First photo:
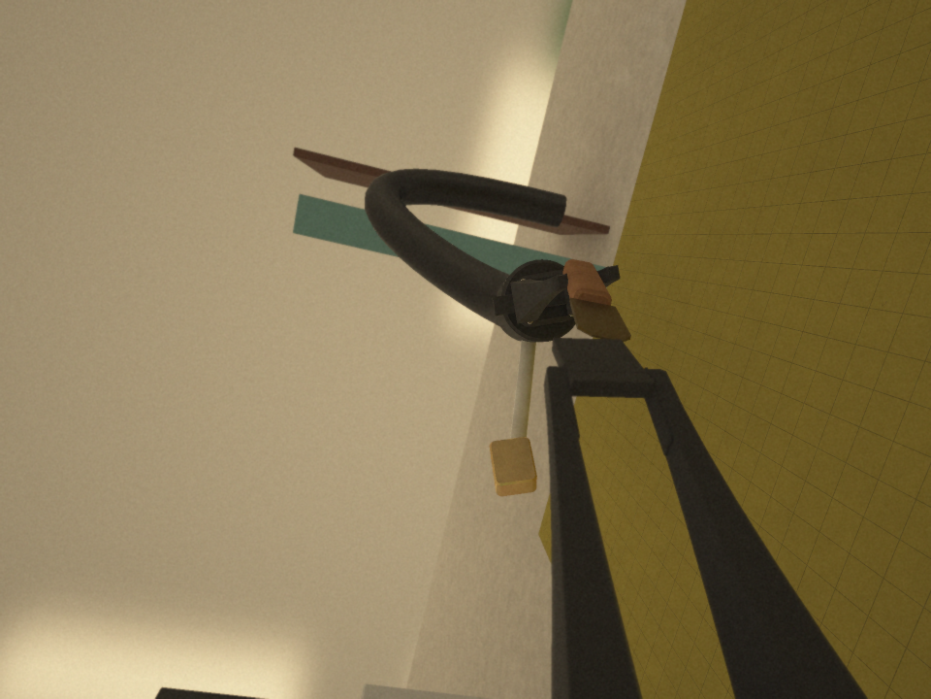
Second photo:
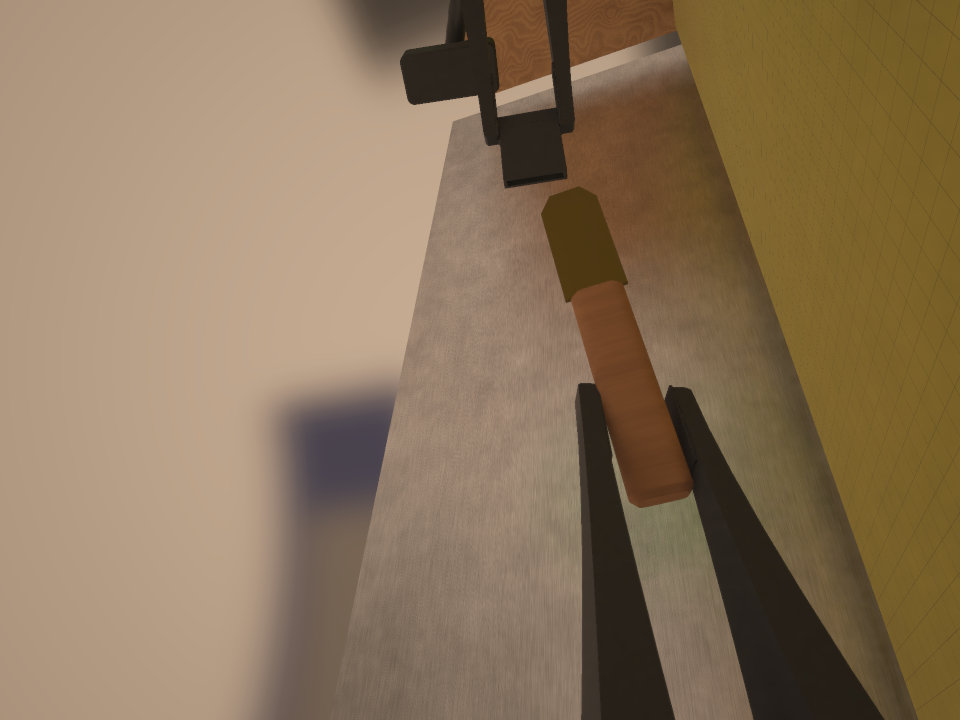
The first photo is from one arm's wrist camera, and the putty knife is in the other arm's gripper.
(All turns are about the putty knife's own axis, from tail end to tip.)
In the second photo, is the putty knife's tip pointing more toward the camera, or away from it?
Away
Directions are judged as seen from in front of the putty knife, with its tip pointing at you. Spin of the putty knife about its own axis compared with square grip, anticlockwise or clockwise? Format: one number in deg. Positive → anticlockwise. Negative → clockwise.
-19
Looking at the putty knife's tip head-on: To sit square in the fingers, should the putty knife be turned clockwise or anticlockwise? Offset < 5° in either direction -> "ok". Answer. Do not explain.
Anticlockwise
